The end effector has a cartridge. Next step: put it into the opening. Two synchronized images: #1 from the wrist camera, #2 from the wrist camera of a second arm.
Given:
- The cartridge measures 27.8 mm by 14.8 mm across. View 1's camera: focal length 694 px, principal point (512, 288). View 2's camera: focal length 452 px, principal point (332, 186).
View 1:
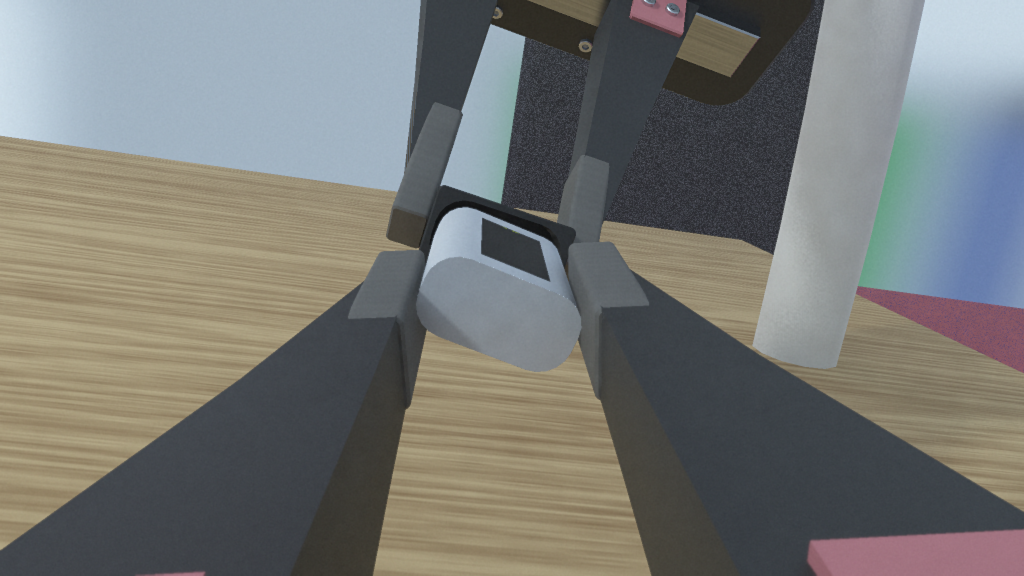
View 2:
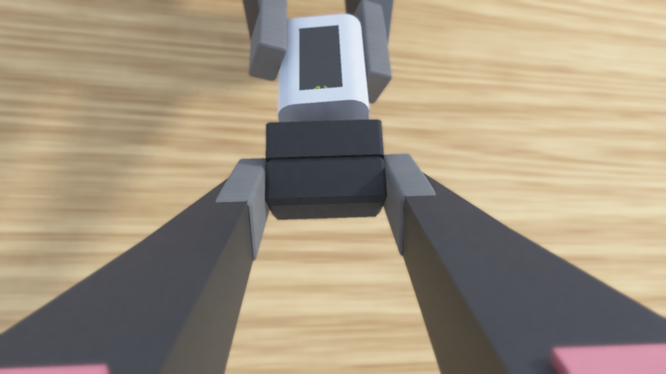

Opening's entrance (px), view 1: (496, 248)
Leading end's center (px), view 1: (496, 254)
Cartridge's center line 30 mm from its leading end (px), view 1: (498, 302)
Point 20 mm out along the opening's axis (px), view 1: (503, 256)
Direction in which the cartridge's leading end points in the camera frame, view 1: [-0.03, -0.33, 0.94]
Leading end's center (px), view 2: (323, 117)
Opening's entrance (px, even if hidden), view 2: (324, 134)
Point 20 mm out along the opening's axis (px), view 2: (322, 76)
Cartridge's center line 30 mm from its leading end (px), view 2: (321, 47)
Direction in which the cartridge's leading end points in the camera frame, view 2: [0.04, 0.87, -0.49]
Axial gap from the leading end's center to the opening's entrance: 6.0 mm
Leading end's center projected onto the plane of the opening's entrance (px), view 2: (324, 135)
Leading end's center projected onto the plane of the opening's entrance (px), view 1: (494, 252)
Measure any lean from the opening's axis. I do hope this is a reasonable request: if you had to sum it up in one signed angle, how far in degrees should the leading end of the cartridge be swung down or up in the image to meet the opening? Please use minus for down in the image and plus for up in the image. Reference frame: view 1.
-11.2°
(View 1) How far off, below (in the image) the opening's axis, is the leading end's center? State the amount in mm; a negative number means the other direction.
+0.8
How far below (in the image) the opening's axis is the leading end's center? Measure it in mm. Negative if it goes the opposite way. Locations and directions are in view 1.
+0.8
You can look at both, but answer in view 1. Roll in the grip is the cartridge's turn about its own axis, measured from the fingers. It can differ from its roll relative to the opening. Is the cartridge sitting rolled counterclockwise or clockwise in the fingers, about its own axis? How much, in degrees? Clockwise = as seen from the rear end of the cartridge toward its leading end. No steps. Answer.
Clockwise, 25.4°
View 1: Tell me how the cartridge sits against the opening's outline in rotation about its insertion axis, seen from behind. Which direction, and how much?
Clockwise, 4.1 degrees
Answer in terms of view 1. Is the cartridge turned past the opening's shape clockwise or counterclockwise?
clockwise
